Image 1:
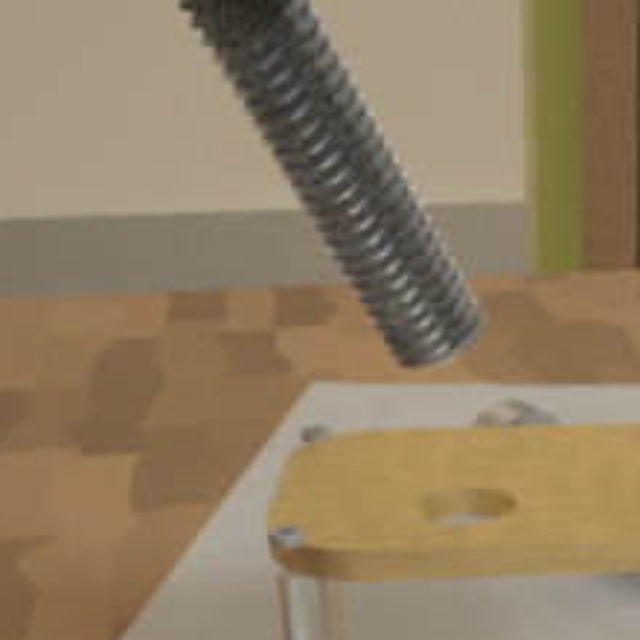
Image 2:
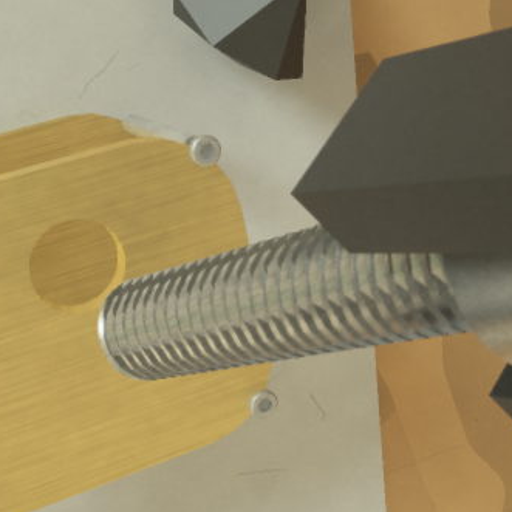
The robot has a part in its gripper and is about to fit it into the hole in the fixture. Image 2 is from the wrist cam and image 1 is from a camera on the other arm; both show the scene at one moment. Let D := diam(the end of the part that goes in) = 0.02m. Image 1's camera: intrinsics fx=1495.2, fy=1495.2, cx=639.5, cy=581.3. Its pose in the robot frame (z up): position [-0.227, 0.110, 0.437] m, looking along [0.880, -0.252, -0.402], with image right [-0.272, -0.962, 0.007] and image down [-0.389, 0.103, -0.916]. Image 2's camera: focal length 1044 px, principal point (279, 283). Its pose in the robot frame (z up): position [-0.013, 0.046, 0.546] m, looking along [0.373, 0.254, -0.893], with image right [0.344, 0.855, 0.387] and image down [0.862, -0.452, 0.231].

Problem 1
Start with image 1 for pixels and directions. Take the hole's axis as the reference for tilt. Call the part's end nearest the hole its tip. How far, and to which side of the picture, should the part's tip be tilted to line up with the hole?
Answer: 24° to the left
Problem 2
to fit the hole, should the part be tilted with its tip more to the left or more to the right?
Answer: left
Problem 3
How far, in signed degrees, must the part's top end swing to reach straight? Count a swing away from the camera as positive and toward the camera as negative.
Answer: +16°
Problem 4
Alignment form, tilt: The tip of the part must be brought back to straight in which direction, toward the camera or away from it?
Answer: The tip must be brought back 16° toward the camera.
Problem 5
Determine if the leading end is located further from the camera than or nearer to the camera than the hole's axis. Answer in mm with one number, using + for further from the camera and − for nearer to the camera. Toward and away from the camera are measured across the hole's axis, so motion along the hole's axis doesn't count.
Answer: 6.6
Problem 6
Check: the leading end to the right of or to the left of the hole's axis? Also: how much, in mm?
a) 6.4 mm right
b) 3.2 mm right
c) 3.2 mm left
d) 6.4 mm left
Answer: c
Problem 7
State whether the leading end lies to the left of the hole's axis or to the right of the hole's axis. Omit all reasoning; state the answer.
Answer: left
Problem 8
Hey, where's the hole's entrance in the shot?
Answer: (464, 504)
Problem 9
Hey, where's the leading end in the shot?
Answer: (440, 340)
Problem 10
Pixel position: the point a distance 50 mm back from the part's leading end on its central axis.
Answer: (310, 114)
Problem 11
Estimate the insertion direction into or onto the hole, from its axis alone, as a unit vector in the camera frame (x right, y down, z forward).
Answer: [-0.01, 0.92, 0.40]
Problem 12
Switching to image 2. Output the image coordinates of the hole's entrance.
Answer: (78, 266)
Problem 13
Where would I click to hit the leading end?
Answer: (139, 330)
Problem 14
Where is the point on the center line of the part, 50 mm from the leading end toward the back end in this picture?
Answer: (321, 290)
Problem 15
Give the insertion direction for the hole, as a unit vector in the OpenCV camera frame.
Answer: [-0.39, -0.23, 0.89]
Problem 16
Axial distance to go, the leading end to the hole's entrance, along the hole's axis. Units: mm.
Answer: 31.8 mm
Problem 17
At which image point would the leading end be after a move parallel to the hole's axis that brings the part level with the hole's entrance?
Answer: (100, 290)
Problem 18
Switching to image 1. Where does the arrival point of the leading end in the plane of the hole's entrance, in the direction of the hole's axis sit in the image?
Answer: (448, 493)
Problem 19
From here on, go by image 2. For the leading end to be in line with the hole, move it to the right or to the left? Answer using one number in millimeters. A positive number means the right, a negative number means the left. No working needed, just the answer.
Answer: -4.6
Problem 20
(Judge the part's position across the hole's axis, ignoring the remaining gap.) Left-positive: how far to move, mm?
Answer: 4.6 mm
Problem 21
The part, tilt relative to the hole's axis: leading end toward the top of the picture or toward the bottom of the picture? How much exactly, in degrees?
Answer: down, 20°
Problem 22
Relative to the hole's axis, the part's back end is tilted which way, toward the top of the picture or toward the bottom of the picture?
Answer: up
